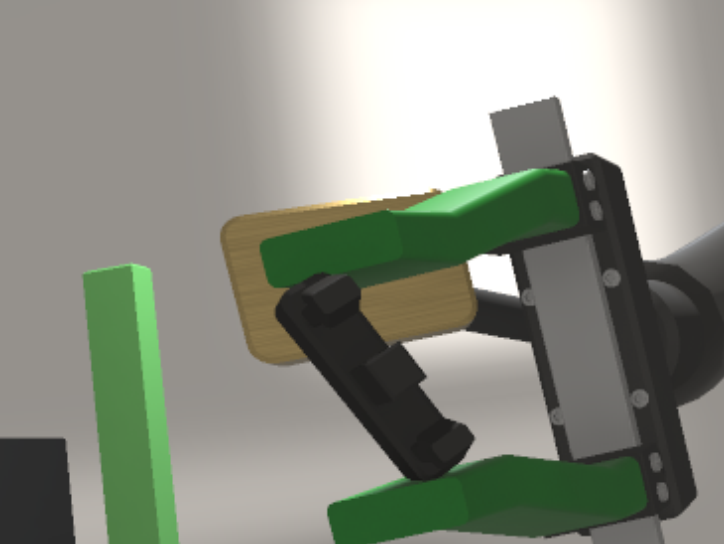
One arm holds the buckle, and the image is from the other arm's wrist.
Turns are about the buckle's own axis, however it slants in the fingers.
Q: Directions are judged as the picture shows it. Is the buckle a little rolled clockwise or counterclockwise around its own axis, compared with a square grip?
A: counterclockwise
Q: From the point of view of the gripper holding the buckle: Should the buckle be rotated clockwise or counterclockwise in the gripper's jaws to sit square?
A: counterclockwise
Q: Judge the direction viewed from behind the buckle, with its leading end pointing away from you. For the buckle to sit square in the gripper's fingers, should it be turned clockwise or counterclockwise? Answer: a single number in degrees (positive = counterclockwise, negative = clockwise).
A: +23
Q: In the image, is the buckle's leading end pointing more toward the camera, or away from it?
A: toward
